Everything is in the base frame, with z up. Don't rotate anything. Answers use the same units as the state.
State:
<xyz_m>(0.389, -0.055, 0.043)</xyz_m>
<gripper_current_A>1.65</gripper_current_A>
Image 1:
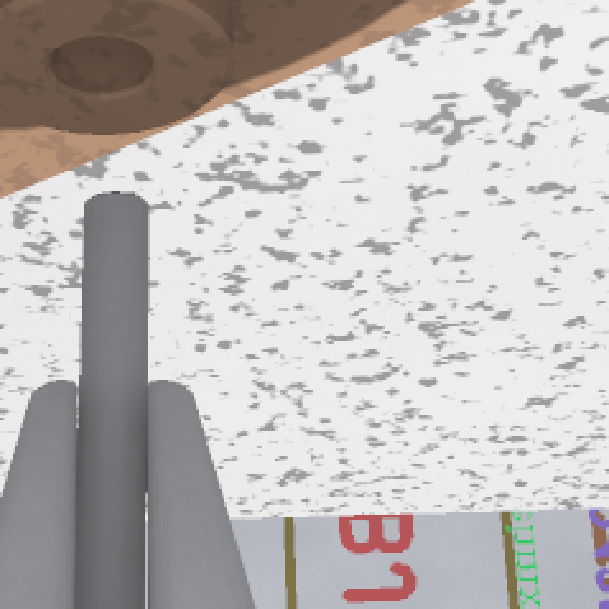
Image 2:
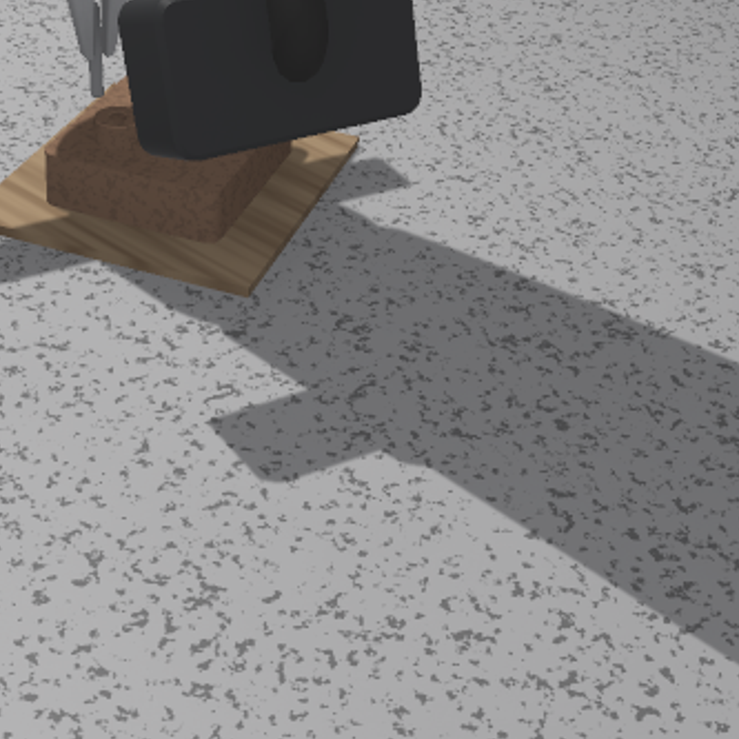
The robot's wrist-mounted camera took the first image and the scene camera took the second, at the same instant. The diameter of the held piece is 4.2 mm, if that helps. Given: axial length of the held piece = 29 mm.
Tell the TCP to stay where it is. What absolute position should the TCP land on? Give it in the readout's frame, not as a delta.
(0.389, -0.055, 0.043)
